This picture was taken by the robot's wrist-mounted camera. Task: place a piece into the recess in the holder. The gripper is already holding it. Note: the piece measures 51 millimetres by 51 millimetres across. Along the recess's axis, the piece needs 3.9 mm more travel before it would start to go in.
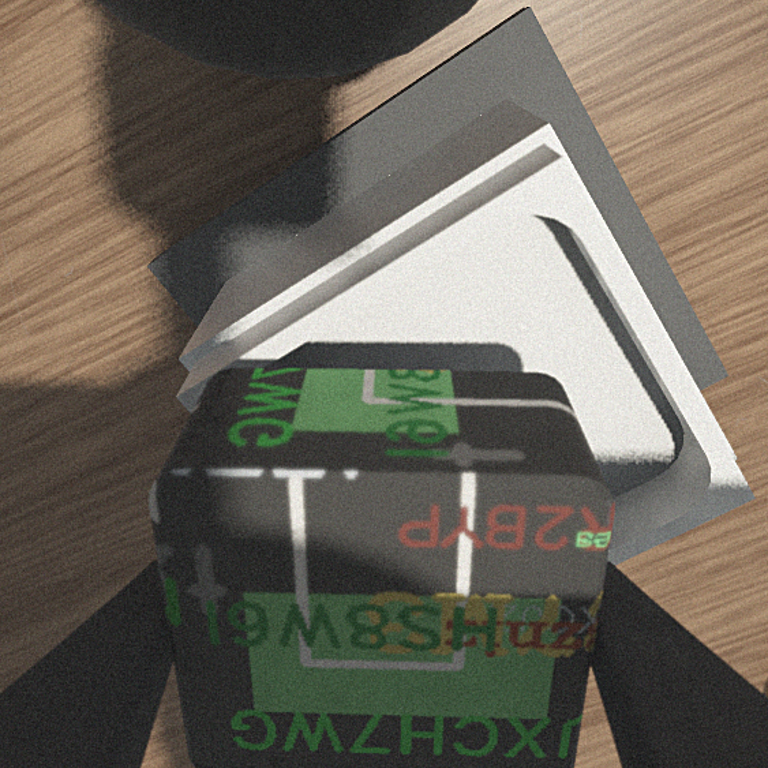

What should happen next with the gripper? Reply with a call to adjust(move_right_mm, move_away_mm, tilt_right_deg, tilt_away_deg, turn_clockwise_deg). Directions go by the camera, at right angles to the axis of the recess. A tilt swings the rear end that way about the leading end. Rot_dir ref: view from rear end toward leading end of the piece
adjust(14.9, -7.3, 2, 0, -33)
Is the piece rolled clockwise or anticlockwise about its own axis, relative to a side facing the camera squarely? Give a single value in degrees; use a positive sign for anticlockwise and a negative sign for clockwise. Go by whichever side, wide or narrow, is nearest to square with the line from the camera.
2
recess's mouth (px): [475, 449]
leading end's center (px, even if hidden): [384, 513]
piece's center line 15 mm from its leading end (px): [381, 592]
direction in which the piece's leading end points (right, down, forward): [0.03, -0.36, 0.93]
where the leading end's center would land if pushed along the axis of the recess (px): [384, 496]
